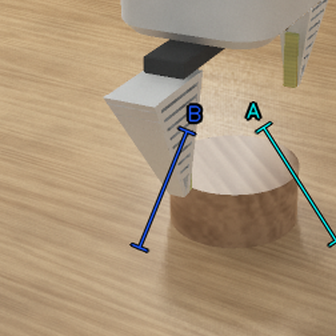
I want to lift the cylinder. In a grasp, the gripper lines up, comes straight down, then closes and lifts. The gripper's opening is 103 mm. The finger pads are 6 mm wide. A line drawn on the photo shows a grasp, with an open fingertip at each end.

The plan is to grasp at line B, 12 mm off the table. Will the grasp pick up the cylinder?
No.
